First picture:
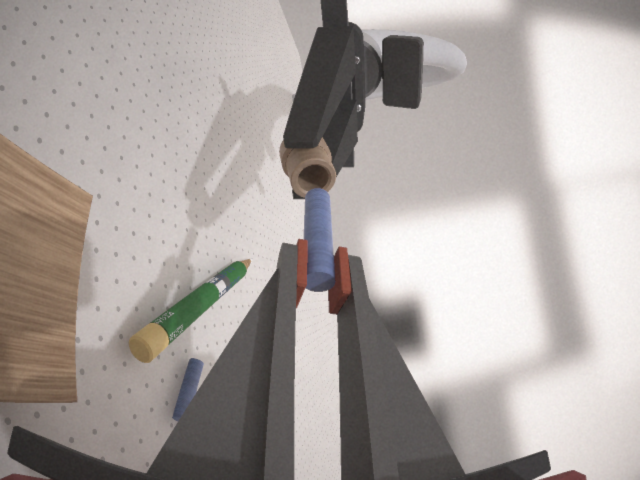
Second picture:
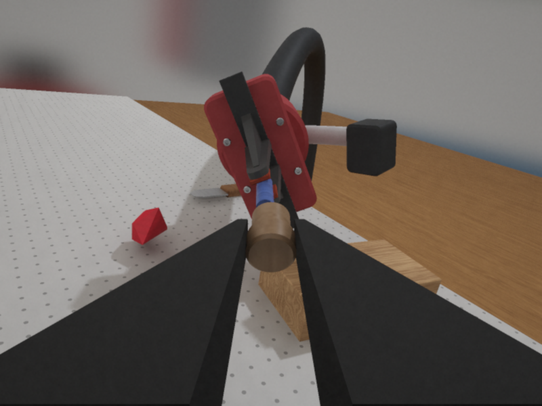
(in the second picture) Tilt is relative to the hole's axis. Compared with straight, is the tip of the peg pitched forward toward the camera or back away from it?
The tip is pitched forward toward the camera.
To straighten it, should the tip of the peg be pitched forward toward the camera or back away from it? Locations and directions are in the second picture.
The tip should be pitched back away from the camera.
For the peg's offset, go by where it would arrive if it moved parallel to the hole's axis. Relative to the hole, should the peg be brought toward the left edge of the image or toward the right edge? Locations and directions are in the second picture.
It should be brought toward the right edge.
